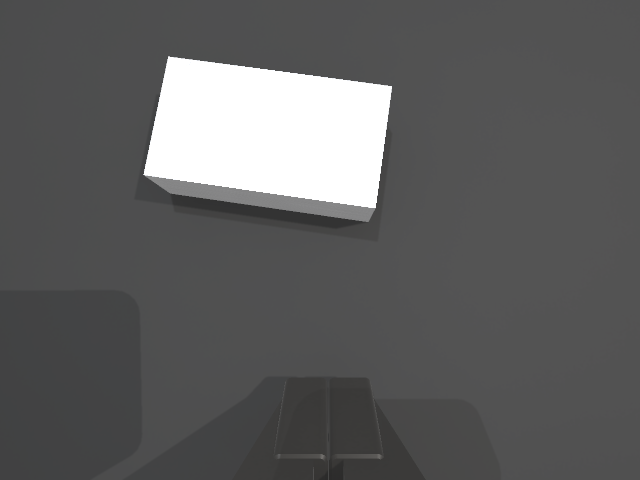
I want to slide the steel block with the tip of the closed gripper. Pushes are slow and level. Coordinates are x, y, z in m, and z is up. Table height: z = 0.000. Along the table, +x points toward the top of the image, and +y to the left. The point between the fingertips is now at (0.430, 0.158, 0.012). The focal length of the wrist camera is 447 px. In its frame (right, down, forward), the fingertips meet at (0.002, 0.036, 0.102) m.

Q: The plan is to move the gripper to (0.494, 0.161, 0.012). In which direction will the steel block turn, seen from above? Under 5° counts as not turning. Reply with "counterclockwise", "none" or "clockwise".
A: counterclockwise
